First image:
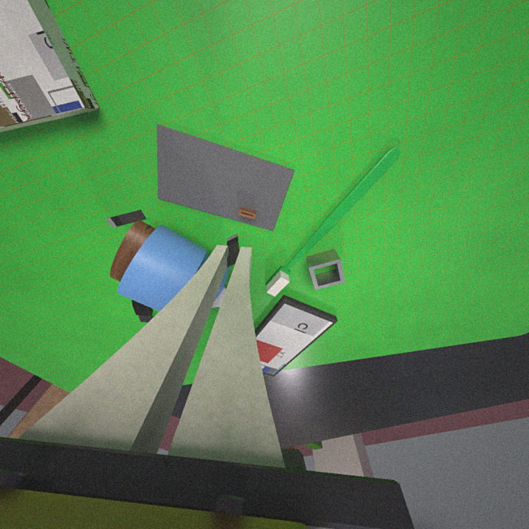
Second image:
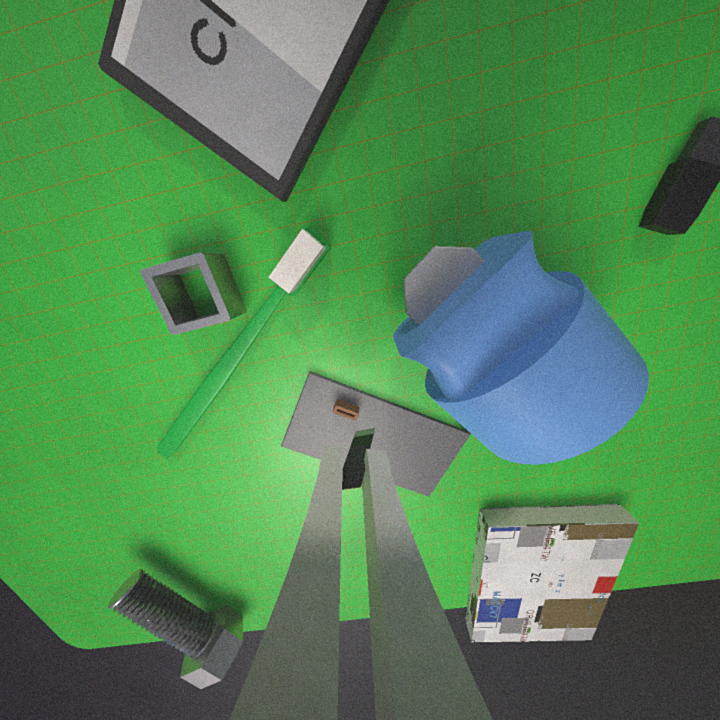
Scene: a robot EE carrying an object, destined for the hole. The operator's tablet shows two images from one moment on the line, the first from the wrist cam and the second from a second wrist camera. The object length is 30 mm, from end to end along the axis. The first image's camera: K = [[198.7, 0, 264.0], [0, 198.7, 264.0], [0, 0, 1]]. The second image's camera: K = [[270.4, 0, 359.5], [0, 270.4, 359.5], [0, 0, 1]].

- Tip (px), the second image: (365, 430)
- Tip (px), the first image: (232, 235)
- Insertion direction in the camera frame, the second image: [0.01, -0.35, 0.94]
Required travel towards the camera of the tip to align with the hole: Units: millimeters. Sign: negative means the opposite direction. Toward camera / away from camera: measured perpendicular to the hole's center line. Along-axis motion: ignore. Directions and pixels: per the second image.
-5.8
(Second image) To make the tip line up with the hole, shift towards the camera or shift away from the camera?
Away
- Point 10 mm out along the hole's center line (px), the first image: (245, 220)
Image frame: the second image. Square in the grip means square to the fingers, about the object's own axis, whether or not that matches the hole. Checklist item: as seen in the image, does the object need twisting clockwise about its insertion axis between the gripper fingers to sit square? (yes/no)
Yes
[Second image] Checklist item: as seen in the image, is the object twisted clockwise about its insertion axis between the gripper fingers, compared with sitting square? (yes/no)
No
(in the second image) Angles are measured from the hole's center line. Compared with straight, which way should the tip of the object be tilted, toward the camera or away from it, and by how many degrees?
Toward the camera, 2°
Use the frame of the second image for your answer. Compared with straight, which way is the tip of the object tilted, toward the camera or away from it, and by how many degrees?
Away from the camera, 2°
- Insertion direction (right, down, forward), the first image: [0.01, -0.57, 0.82]
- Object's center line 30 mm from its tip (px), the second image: (347, 488)
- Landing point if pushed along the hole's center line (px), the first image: (236, 222)
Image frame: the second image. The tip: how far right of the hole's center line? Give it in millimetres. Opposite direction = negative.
8.4
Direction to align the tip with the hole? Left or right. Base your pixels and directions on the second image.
Left
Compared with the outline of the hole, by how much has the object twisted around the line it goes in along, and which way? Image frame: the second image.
Anticlockwise, 41°.
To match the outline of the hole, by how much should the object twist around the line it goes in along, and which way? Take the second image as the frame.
Clockwise, 41°.
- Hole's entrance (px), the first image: (247, 214)
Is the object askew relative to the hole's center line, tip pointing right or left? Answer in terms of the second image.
Right
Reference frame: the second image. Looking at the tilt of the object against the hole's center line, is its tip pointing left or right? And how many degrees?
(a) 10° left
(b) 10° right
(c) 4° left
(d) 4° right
b
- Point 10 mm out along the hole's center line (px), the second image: (344, 425)
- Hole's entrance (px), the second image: (345, 413)
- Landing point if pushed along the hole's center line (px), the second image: (364, 403)
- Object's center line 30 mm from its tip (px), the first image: (233, 264)
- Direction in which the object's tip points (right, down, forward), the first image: [-0.16, -0.59, 0.79]
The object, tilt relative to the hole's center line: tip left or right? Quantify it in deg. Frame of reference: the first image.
Left, 10°
